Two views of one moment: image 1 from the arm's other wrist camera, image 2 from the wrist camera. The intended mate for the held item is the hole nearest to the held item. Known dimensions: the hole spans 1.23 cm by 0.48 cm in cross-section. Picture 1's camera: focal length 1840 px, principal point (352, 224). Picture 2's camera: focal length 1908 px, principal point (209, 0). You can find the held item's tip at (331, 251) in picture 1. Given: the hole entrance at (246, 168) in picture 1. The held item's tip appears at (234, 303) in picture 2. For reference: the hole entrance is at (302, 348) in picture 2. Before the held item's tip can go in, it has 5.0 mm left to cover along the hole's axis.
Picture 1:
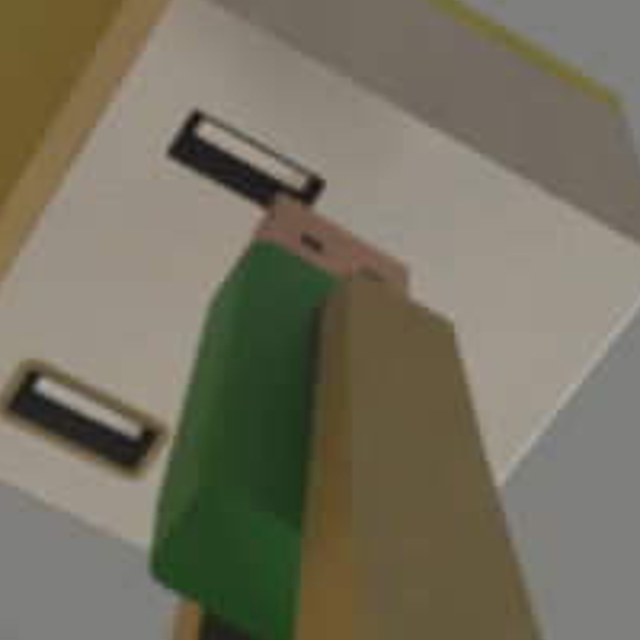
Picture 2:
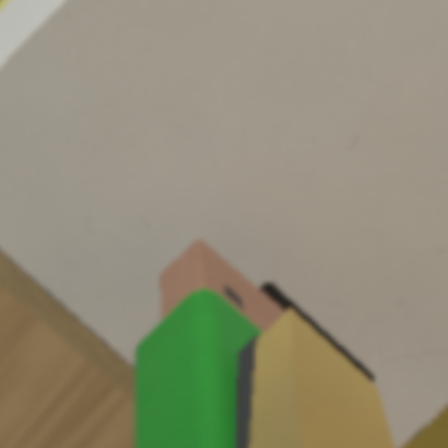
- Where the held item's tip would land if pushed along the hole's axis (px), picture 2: (234, 277)
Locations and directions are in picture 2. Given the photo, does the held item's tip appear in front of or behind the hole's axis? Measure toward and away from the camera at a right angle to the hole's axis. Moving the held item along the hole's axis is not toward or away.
In front
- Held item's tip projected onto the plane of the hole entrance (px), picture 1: (331, 222)
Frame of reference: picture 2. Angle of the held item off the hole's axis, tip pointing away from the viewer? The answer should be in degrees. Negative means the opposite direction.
-3
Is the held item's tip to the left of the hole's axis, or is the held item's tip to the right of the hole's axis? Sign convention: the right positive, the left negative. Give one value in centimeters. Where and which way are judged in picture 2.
-0.53
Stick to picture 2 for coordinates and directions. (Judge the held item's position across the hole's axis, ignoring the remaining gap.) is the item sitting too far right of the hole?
no
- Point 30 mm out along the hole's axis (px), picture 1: (227, 366)
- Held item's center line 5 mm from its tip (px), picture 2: (237, 333)
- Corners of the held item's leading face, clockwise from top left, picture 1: (280, 190), (412, 267), (381, 310), (250, 234)
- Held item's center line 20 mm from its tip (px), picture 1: (313, 377)
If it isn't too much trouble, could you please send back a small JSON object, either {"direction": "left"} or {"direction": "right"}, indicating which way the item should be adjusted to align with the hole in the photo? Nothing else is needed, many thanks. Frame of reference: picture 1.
{"direction": "left"}
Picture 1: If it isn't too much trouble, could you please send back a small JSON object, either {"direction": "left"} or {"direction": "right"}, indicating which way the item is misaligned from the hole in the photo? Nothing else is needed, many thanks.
{"direction": "right"}
